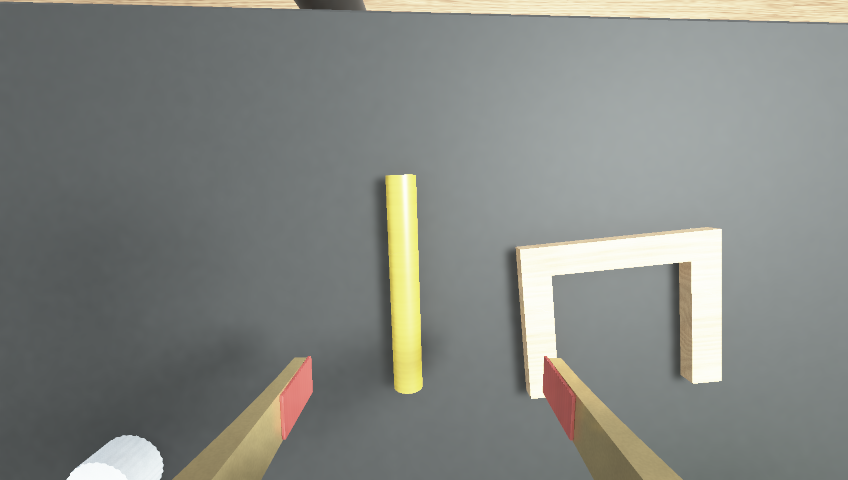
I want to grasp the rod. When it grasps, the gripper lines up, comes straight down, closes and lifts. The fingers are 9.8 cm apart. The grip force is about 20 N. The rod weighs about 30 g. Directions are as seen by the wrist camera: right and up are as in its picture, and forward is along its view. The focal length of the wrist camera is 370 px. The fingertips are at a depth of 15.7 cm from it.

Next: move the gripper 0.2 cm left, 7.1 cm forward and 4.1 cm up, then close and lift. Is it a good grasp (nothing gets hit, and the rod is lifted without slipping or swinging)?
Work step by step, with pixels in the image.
Open fingertips: [344, 266] and [502, 266]
Their height above the table: 0.5 cm
Way in: clear.
The fingers overlap it by 1.3 cm from their tips.
Width at the pads: 1.8 cm
Once gripped, the pads press on it head-on.
Weight: about 30 g
Center of mass: [404, 284], 1.1 cm horizontally from the middle of where it's gripped
The pads can hold that.
Answer: Yes

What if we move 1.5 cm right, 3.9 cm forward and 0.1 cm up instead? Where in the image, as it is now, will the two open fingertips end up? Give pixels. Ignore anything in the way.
[362, 345] and [547, 345]

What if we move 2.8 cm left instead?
[247, 373] and [477, 374]
